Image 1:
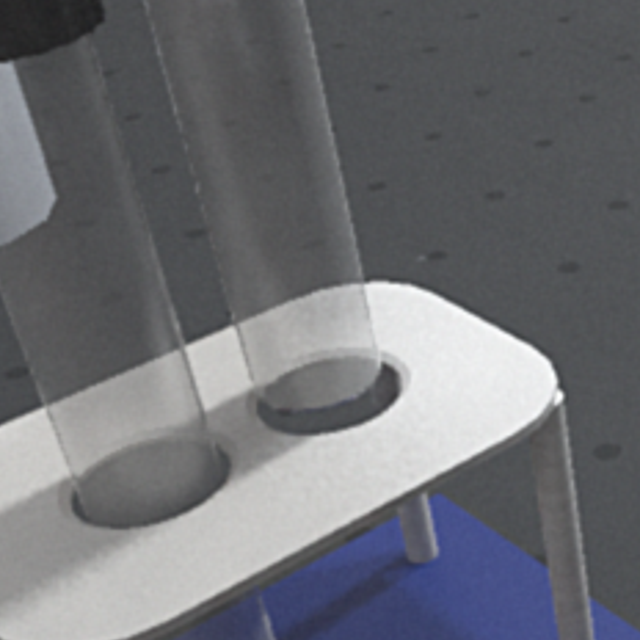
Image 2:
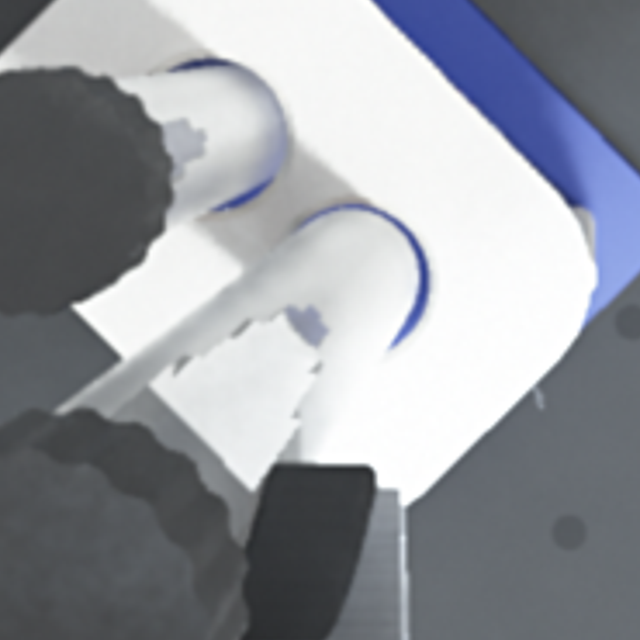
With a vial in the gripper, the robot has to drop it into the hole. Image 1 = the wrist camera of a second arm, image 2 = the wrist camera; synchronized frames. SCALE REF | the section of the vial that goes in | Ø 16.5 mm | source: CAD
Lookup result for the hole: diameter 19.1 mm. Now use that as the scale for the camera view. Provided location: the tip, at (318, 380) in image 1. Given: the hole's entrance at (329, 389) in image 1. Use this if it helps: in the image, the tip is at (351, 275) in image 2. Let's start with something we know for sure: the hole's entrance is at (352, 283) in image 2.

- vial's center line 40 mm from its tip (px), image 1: (244, 80)
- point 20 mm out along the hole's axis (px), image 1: (295, 250)
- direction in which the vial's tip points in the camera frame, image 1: [0.07, 0.82, 0.57]
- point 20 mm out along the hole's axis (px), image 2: (324, 314)
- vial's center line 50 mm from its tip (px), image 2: (265, 370)
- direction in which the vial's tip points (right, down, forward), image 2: [0.01, 0.01, 1.00]
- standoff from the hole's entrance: 1 mm
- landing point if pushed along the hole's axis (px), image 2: (353, 273)
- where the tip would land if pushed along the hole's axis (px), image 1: (320, 389)
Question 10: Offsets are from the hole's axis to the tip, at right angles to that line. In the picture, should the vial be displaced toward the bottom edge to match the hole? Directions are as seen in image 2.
Yes
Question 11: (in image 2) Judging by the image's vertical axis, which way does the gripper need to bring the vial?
Down
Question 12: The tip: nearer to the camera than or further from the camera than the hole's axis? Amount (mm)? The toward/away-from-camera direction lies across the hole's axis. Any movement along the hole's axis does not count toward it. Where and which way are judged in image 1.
0 mm
